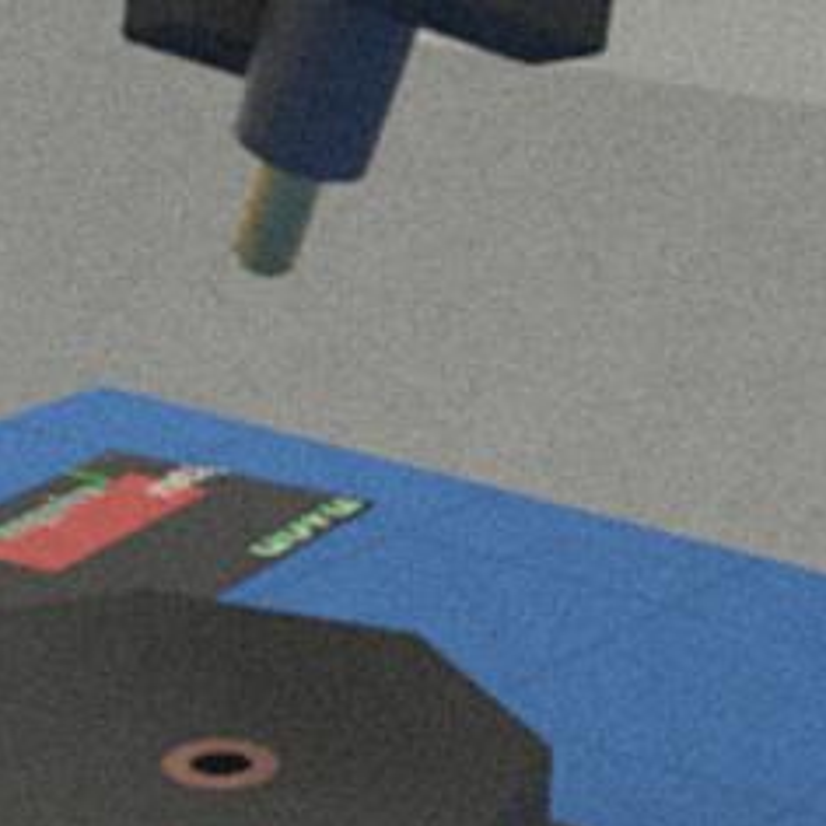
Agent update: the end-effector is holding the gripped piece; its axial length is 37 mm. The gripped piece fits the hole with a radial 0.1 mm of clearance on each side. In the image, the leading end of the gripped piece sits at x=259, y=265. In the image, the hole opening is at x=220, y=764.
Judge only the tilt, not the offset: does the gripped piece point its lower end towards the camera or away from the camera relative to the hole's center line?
away
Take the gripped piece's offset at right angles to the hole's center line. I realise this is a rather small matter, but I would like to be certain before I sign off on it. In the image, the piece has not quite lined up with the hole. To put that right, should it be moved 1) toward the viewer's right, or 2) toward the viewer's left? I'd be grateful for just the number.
2
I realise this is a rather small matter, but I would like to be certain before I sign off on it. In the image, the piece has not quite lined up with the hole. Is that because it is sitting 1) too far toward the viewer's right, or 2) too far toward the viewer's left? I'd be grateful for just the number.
1
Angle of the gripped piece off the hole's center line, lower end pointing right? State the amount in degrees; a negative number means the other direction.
-17
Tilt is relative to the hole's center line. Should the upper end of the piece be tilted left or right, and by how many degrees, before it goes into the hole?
Left, 17 degrees
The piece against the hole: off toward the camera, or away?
away
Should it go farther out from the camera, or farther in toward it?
Farther in toward the camera, 1 mm.
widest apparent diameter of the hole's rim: 64 px
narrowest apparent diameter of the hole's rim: 27 px
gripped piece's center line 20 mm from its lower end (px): x=335, y=44
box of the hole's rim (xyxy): [188, 750, 253, 777]
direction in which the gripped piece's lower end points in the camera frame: [-0.30, 0.76, 0.58]
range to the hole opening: 26.0 cm
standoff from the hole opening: 45 mm
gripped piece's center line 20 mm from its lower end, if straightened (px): x=260, y=17
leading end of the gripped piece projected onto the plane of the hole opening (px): x=257, y=757
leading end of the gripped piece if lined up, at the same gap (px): x=219, y=269
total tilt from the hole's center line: 21°
